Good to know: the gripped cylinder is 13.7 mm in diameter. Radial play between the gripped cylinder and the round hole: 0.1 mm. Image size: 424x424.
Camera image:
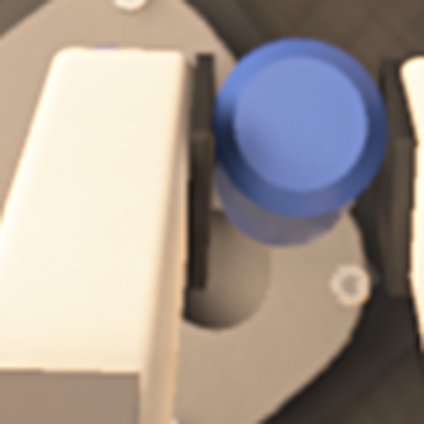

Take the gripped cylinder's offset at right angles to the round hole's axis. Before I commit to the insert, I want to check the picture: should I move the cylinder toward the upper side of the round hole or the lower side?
Move it toward the lower side in the picture.

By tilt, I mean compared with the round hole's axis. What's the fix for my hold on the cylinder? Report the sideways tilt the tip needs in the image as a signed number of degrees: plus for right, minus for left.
-2°

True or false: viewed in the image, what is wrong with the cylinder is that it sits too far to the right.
True

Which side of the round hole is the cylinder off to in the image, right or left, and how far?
Right, 6 mm

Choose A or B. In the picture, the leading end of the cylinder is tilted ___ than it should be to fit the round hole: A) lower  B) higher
A

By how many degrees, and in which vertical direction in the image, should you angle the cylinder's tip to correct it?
4° up
